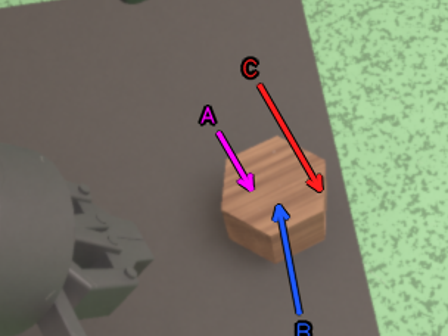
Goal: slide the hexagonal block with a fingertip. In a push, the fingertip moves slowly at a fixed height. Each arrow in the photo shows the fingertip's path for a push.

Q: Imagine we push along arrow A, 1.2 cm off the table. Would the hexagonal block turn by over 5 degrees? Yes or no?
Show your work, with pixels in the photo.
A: The push goes from (218, 133) to (250, 188).
In the photo, it goes mostly down.
The center of mass is at (276, 199). Projected to the push's height, it's at (277, 204).
The push's line passes left of the center of mass.
Pushing down, left of the center of mass, turns it counterclockwise.
Answer: Yes
